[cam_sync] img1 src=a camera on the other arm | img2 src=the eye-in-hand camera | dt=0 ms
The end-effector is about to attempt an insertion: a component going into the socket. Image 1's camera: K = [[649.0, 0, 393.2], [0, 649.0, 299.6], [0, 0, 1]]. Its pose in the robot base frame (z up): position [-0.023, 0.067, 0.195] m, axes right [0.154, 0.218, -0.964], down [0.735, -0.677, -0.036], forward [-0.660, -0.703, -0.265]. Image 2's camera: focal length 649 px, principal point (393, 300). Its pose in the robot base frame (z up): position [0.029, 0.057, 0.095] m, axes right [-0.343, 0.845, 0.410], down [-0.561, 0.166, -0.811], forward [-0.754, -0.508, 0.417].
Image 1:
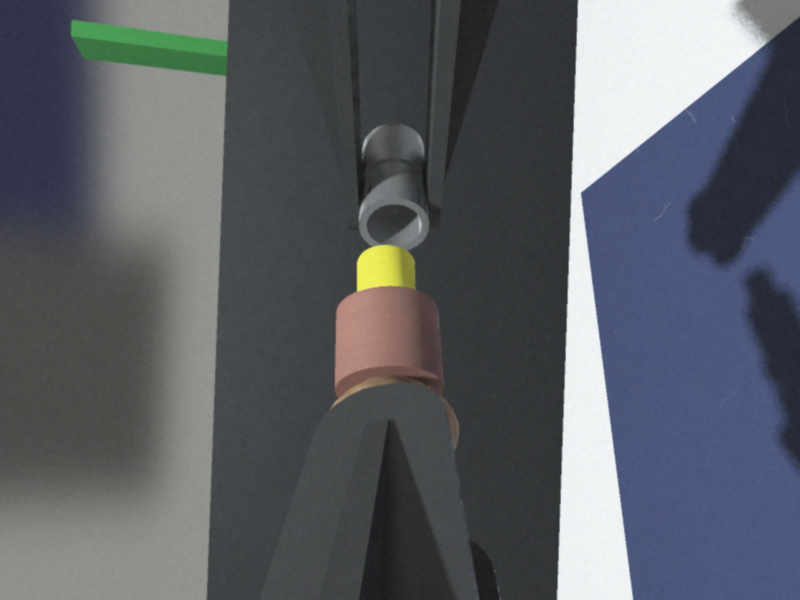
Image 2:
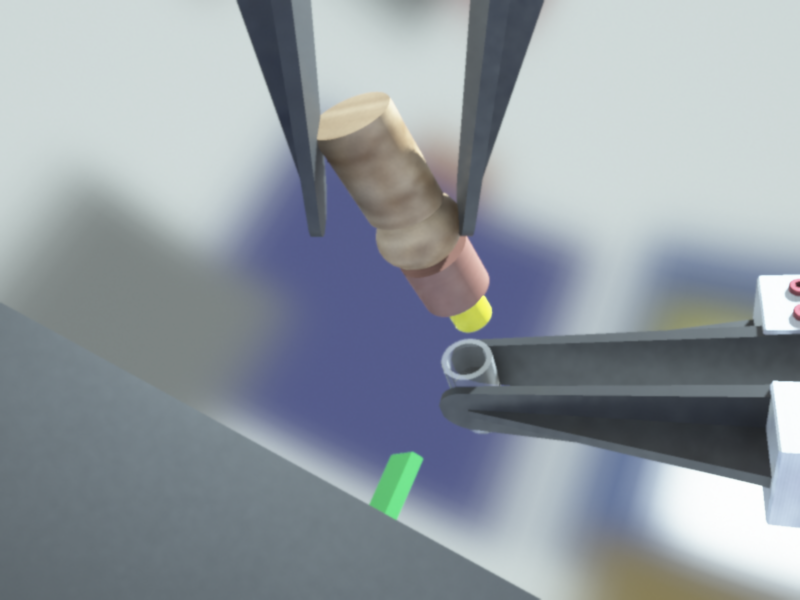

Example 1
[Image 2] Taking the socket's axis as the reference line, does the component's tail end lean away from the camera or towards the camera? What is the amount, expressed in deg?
Away, 3°

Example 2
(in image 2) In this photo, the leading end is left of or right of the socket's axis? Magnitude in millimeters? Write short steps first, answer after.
Leading end at (473, 317), socket at (466, 358)
Gap along the axis ≈ 15.0 mm
Pushed straight in, it lands at (484, 355)
Its miss has a component of 18.2 px right
Scale that way ≈ 3.78 px/mm
Offset = 18.2 / 3.78 = 4.8 mm
=> Right, 4.8 mm

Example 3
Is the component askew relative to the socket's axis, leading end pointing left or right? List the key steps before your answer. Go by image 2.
Leading end at (473, 317)
50 mm back along its center line: (377, 162)
If it were straight, that would be at (424, 150)
The difference has a component of 48.9 px left
At about 5.02 px/mm, that's 48.9 / 5.02 = 9.7 mm
Its tail end leans asin(9.7 / 50) = 11° that way, so its leading end points right
=> Right
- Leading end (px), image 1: (385, 261)
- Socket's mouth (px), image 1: (394, 226)
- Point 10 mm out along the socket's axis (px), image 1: (394, 261)
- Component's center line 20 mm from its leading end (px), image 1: (388, 365)
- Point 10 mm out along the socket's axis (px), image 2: (458, 334)
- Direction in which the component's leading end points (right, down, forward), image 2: [0.46, 0.65, 0.61]
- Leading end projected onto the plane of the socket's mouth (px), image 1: (386, 207)
